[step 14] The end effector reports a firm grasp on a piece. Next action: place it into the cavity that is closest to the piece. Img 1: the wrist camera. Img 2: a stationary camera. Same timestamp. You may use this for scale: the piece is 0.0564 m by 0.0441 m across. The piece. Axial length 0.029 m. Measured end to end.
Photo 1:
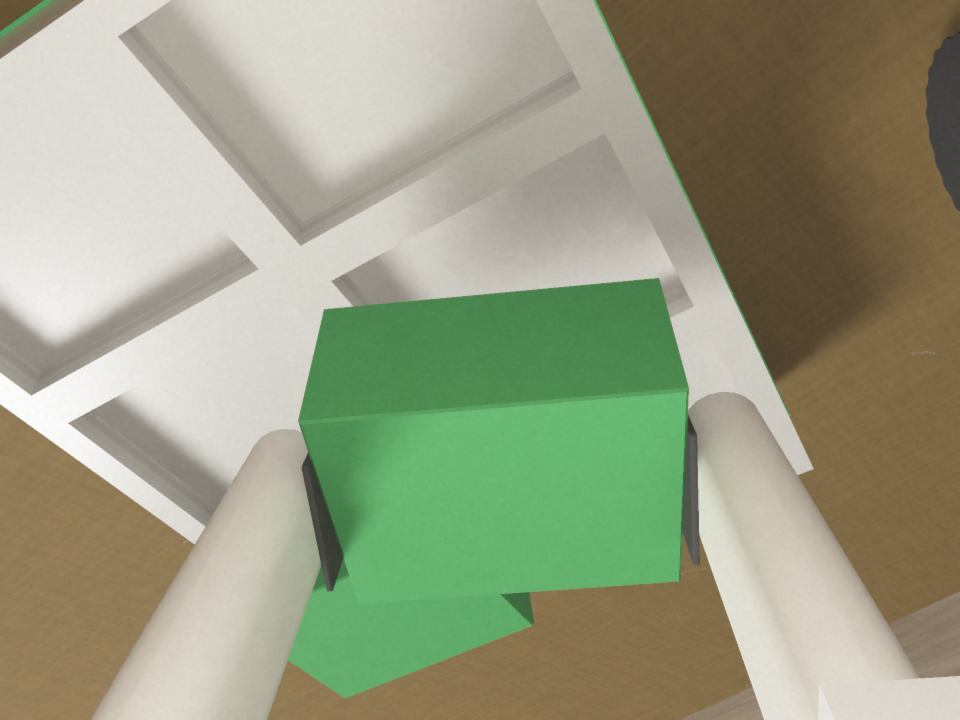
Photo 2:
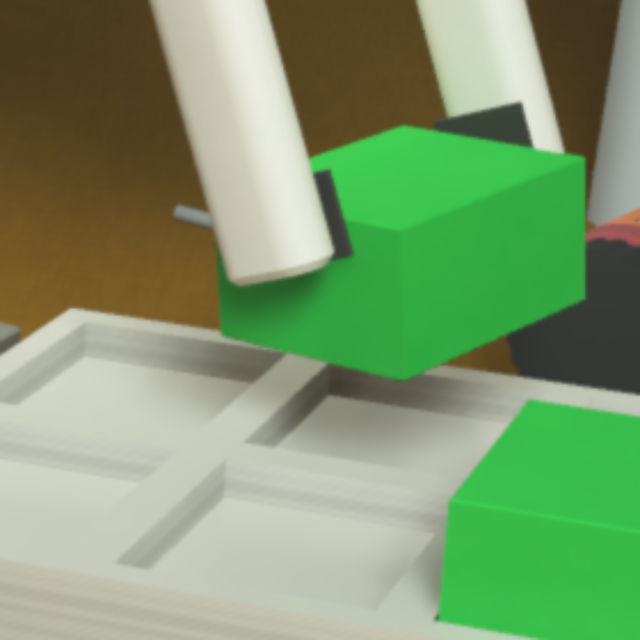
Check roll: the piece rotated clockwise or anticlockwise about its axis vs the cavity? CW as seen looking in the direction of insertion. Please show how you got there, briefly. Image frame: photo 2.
Across its leading end, its midline runs from (317, 298) to (498, 340)
Matched to the cavity, that would run from (295, 311) to (517, 325)
So it's rolled about 23° clockwise
Answer: clockwise
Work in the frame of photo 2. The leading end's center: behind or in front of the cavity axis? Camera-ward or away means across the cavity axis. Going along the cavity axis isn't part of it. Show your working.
Photo 2: leading end at (405, 318), cavity at (399, 416)
Photo 1: leading end at (502, 391), cavity at (519, 294)
Let g be the gap along the axis, d the offset away from photo 2's camera, and s the offset to the right in photo 2
s ≈ -0.4 mm
In photo 2 it looks 18.8 mm out along the axis: 0.95 g + 0.32 d = 18.8
In photo 1 it looks -6.6 mm across the axis (right is positive): 0.84 d + 0.54 s = -6.6
Solving: g = 22.3 mm, d = -7.6 mm
Answer: in front
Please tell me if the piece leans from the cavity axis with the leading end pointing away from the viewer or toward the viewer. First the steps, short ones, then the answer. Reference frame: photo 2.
If it were straight, the piece would be seen about 73° from end-on
It's seen about 71° from end-on
Its tail end leans 73 - 71 = 2° toward the viewer, so its leading end points away from the viewer
Answer: away
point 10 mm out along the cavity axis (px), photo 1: (525, 326)
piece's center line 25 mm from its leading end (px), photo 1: (505, 492)
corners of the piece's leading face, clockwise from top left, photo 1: (324, 307), (658, 276), (656, 463), (373, 485)
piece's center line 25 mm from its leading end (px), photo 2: (402, 192)
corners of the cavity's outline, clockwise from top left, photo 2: (242, 442), (331, 359), (544, 392), (476, 481)
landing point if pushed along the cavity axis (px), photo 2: (396, 428)
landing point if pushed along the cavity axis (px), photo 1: (490, 315)
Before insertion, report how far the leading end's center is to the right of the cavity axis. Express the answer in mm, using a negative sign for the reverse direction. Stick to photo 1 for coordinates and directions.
-6.5
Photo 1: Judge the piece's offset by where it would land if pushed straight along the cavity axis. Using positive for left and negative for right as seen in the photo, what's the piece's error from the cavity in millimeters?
+6.5 mm
